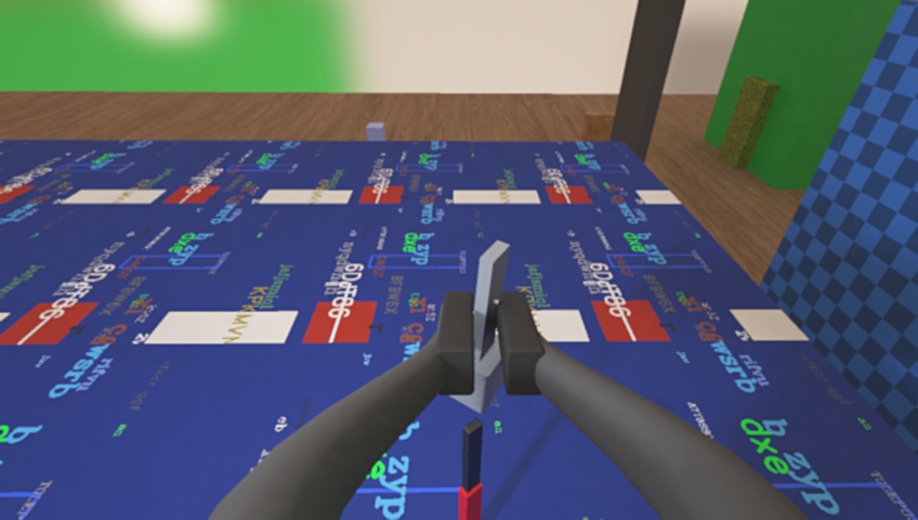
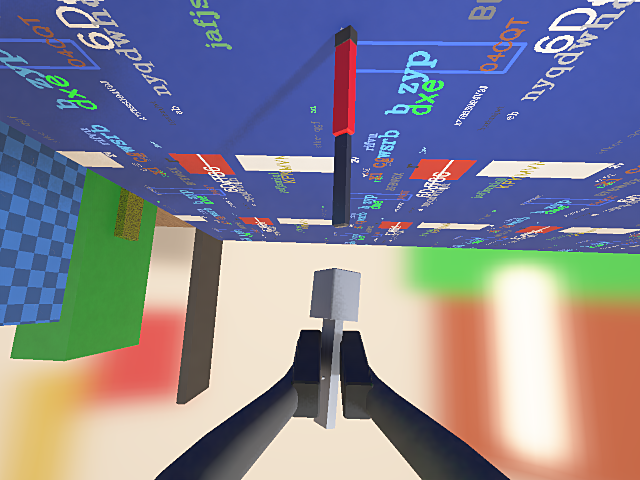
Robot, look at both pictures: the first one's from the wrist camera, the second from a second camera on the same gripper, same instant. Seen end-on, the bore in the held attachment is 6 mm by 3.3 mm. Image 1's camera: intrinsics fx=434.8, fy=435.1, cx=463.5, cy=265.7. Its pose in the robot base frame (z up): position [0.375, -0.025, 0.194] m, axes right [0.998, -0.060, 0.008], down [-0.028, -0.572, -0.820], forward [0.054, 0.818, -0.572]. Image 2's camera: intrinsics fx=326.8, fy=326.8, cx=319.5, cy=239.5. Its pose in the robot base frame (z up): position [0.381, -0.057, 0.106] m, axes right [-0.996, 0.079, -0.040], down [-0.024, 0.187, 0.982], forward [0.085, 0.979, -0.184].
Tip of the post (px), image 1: [473, 424]
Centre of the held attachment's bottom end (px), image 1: [476, 387]
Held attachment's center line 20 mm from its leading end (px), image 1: [483, 339]
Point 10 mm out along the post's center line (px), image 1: [473, 403]
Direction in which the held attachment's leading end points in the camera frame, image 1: [-0.06, 0.78, 0.62]
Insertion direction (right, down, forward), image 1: [-0.01, 0.82, 0.57]
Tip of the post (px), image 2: [340, 226]
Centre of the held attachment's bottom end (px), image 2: [337, 271]
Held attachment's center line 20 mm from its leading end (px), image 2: [331, 331]
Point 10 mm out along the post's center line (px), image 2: [339, 255]
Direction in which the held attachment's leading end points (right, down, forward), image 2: [0.10, -0.97, 0.24]
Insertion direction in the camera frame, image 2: [0.04, -0.98, 0.18]
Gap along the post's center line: 15.8 mm
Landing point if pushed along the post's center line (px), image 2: [338, 227]
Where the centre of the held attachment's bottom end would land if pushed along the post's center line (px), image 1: [475, 421]
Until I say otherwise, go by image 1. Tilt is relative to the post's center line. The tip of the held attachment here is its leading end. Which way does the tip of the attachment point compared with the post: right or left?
Left
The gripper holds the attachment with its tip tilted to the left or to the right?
The tip is tilted to the left.
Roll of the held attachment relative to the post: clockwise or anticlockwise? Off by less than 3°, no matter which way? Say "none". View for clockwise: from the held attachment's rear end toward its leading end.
Anticlockwise
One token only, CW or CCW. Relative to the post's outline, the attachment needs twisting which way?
CW
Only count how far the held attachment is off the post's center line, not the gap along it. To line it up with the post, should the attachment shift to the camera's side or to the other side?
the camera's side
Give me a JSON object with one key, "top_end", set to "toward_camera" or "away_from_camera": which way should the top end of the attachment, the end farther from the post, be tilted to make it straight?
{"top_end": "away_from_camera"}
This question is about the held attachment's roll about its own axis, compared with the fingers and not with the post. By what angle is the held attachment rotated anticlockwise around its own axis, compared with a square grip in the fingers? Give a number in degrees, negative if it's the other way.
-31
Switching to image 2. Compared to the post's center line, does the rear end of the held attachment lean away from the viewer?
No
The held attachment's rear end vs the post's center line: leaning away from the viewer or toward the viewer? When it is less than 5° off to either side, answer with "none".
none
